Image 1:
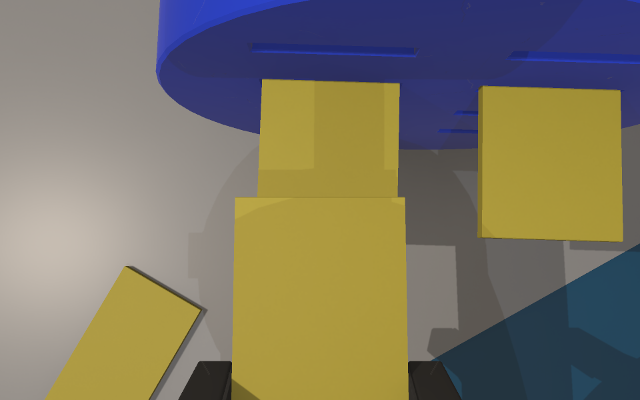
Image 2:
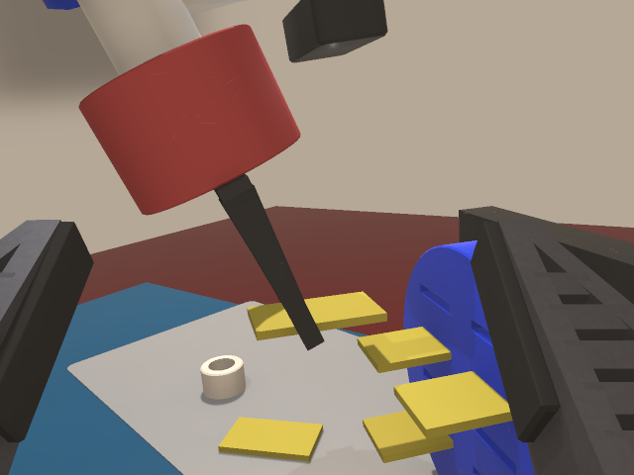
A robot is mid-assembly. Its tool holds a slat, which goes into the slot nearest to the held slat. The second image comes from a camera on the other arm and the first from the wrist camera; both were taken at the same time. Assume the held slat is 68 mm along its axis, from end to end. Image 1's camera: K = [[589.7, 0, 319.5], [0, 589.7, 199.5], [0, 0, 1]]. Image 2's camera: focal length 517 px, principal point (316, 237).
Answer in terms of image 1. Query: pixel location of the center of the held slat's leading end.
(319, 198)
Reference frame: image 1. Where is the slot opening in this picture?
(333, 50)
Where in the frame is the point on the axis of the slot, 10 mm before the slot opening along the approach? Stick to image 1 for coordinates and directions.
(331, 92)
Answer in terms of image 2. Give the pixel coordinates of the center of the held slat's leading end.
(374, 305)
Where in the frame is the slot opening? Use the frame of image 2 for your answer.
(433, 297)
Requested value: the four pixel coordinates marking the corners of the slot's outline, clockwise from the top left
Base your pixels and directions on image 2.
(419, 283), (449, 304), (449, 313), (420, 291)
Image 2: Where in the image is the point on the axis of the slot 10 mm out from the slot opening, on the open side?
(417, 300)
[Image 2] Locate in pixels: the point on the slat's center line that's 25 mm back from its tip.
(331, 311)
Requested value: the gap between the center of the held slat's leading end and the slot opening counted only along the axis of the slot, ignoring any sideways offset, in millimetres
34.2
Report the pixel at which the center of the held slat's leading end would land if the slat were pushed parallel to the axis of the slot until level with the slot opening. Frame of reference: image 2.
(432, 296)
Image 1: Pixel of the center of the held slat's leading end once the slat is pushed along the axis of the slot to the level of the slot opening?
(324, 49)
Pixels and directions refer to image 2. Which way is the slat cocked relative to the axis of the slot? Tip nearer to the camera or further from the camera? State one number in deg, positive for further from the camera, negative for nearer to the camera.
2
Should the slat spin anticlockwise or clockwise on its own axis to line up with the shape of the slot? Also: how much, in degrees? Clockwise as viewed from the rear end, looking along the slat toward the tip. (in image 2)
0°
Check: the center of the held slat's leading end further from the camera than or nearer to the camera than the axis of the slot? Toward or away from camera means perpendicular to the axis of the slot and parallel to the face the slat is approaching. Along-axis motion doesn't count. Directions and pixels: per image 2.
Further
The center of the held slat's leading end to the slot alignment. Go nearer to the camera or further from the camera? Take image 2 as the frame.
Nearer
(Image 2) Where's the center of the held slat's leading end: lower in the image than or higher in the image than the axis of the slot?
Higher
